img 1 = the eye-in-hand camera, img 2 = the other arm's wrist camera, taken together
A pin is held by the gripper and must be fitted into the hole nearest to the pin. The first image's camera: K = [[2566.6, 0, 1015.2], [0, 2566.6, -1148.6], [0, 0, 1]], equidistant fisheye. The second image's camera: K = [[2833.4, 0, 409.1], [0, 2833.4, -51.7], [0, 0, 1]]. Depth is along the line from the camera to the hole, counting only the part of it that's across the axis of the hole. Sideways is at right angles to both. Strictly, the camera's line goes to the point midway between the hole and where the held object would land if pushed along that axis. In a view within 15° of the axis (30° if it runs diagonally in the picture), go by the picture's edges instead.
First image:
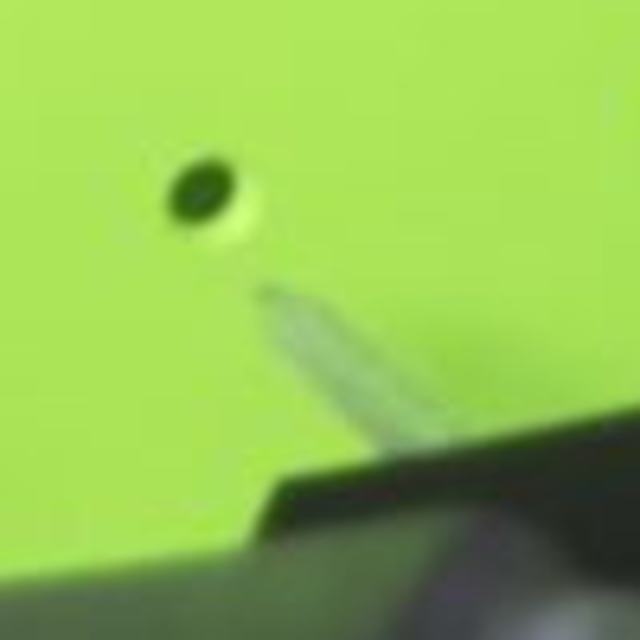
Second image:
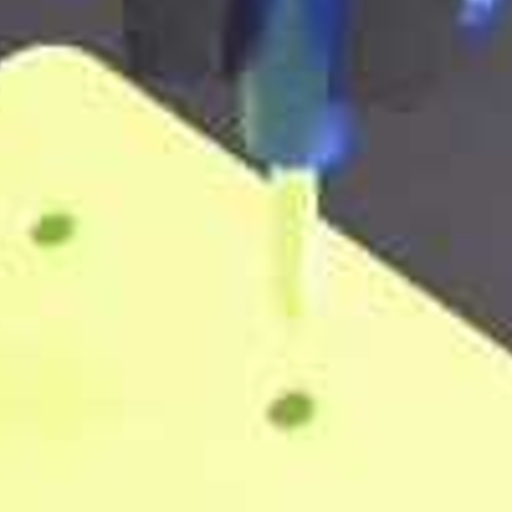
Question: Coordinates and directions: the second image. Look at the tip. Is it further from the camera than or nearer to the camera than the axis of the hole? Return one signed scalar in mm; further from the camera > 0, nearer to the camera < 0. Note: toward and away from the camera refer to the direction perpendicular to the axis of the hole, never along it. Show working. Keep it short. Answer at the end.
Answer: The second image: tip at (290, 331), hole at (286, 406)
The first image: tip at (256, 285), hole at (212, 201)
Let g be the gap along the axis, d the offset away from the second image's camera, and s the offset to the right in the second image
s ≈ 0.2 mm
In the second image it looks 5.9 mm out along the axis: 0.56 g + 0.83 d = 5.9
In the first image it looks -1.5 mm across the axis (right is positive): -1.0 d - 0.06 s = -1.5
Solving: g = 8.3 mm, d = 1.5 mm
Answer: 1.5

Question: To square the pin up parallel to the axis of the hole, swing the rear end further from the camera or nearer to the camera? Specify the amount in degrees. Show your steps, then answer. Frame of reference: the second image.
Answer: If it were straight, the pin would be seen about 35° from end-on
It's seen about 35° from end-on
Its rear end leans 35 - 35 = 0°
Answer: 0°
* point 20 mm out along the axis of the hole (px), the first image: (387, 365)
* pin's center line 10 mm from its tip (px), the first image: (346, 372)
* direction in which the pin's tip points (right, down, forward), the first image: [-0.62, 0.09, 0.78]
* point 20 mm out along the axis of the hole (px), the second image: (288, 259)
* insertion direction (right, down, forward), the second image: [-0.04, 0.68, 0.73]
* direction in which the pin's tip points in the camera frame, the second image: [-0.04, 0.68, 0.73]
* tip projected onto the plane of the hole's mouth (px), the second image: (289, 391)
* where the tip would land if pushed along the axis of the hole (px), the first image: (190, 219)

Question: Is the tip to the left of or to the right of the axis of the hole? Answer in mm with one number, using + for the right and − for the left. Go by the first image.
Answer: -1.5
